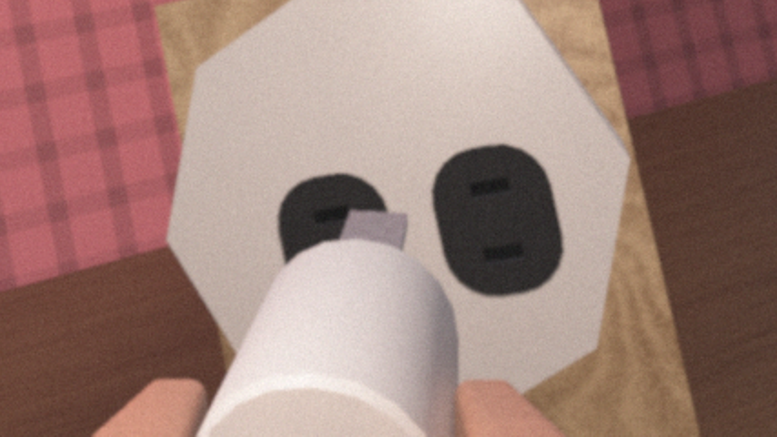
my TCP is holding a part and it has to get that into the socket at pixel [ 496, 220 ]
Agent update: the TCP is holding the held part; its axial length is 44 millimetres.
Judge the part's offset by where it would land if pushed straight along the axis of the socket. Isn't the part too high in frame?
Yes
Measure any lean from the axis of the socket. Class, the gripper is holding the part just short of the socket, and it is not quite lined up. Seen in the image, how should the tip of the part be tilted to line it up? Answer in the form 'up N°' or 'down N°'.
down 7°
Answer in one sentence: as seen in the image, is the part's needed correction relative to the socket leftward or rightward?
Its needed correction is rightward.
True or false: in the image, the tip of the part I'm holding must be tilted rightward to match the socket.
True
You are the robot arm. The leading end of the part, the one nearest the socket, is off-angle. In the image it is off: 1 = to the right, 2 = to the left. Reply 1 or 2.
2
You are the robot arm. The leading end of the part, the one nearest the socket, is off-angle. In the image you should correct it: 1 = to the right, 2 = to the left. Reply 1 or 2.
1
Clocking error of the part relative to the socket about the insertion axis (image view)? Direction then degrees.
CW 13 deg
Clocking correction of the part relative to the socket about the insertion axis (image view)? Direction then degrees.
CCW 13 deg
